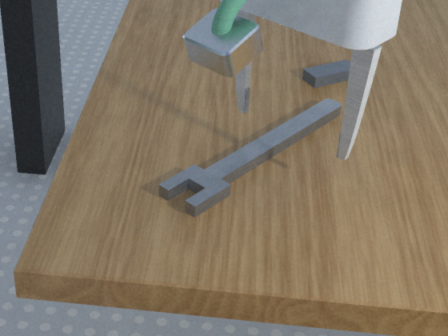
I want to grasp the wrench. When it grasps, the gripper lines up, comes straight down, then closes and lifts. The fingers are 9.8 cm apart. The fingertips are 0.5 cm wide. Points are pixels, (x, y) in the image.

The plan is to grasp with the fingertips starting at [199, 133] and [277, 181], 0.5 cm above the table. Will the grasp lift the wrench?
Yes.
